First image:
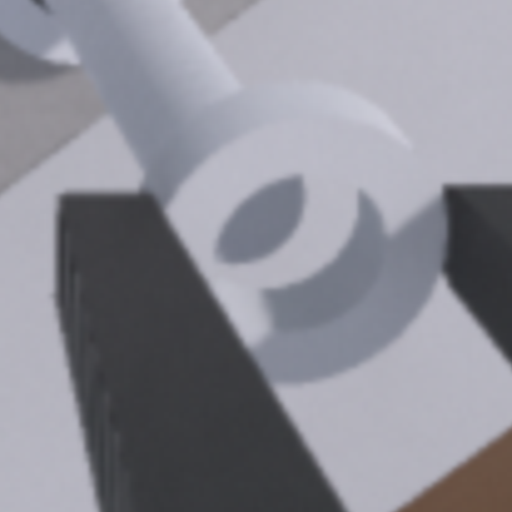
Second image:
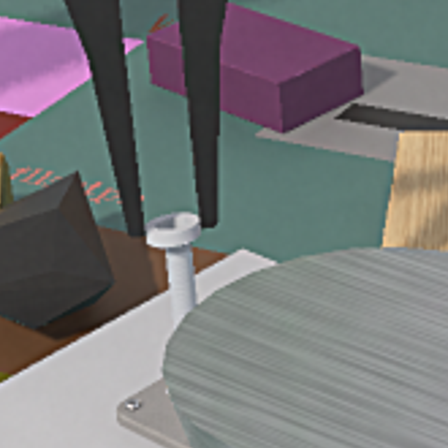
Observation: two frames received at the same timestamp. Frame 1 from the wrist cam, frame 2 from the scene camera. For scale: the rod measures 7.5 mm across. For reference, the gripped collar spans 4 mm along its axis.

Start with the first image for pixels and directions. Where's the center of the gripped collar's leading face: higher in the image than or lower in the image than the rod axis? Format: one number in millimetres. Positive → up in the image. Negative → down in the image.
1

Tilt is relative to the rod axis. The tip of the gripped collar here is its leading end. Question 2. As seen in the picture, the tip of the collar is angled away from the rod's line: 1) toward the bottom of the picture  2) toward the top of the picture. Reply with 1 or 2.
2

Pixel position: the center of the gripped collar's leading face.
x=274, y=212

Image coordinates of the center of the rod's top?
x=238, y=200

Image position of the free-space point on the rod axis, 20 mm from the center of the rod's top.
x=345, y=368

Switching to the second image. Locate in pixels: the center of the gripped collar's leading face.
x=174, y=237

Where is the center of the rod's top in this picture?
x=178, y=247

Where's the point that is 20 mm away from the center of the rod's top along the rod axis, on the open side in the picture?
x=171, y=185

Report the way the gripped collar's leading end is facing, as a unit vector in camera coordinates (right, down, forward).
[0.16, 0.95, 0.28]

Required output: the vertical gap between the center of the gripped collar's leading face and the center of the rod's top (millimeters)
4

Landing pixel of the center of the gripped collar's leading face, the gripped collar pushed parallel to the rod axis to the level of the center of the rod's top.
x=175, y=249

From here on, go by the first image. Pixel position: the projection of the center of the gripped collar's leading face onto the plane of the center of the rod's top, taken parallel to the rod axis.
x=255, y=183

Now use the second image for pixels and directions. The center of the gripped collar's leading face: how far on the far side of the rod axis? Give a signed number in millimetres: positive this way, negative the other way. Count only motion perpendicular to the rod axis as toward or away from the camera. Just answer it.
-1

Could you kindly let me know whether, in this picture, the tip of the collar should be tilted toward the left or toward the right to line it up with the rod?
The tip should be tilted toward the left.
